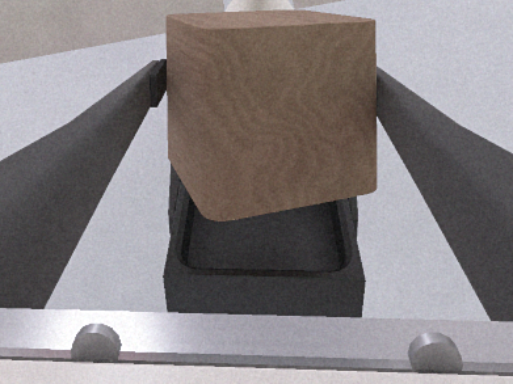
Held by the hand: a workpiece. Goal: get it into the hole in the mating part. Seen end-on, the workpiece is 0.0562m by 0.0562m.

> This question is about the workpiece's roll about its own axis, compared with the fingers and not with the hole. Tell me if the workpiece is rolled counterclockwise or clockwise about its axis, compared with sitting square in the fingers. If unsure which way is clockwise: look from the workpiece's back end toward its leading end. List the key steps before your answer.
Across its leading end, its midline runs from [182, 182] to [336, 158]
Square in the fingers, that would run from [181, 169] to [348, 170]
So it's rolled about 23° counterclockwise
Answer: Counterclockwise

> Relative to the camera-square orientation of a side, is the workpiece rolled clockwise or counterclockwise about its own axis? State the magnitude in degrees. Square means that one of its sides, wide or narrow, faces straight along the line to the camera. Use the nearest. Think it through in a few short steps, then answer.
Across its leading end, its midline runs from [182, 182] to [336, 158]
Square to the camera, that would run from [181, 169] to [348, 170]
So it's rolled about 23° counterclockwise
Answer: Counterclockwise, 23°

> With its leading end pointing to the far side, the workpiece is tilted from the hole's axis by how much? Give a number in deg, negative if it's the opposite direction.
-22

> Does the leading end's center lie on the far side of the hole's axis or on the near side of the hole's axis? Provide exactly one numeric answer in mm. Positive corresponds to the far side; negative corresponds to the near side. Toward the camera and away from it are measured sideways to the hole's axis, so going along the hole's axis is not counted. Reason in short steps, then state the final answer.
Leading end at [263, 169], hole at [262, 197]
Gap along the axis ≈ 27.1 mm
Pushed straight in, it lands at [264, 228]
Its miss has a component of 31.3 px to the near side
Scale that way ≈ 2.21 px/mm
Offset = 31.3 / 2.21 = 14.2 mm
Answer: -14.2

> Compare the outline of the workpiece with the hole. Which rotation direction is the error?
Counterclockwise

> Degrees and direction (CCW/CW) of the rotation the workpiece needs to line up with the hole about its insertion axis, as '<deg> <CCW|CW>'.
23 CW

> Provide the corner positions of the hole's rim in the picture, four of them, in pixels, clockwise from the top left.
[197, 145], [326, 146], [349, 267], [177, 263]

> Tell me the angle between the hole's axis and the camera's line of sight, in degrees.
43°
